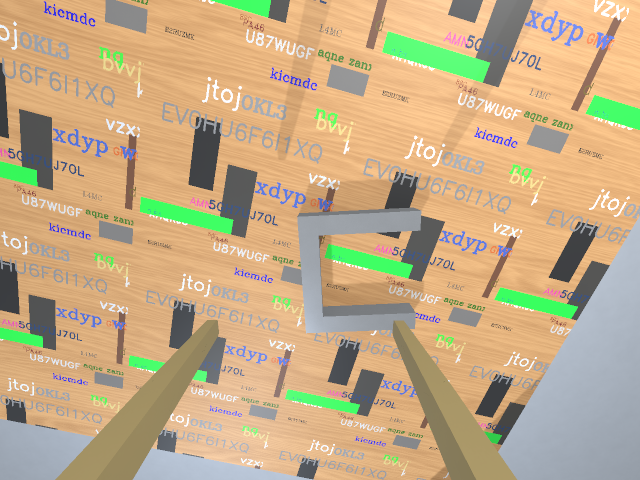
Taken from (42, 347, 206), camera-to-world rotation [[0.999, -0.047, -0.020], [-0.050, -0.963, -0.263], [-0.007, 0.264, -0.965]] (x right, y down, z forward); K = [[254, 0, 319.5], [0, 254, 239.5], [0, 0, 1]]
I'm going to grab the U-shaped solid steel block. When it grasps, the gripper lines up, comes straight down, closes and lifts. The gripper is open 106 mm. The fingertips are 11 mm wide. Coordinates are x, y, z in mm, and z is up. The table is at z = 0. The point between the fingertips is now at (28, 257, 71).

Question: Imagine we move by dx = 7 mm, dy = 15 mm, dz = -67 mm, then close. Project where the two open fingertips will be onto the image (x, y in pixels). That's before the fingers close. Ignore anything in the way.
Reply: (255, 263) and (380, 263)

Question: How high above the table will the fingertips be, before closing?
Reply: 4 mm

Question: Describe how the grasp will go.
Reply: It's held firmly, and lifts cleanly.

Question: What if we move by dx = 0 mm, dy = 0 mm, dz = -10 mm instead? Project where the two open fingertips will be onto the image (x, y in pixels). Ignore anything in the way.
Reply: (224, 317) and (388, 318)

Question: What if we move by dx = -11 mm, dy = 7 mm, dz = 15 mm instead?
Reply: (185, 331) and (380, 332)

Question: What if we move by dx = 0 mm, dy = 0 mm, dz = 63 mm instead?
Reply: (151, 426) and (439, 428)
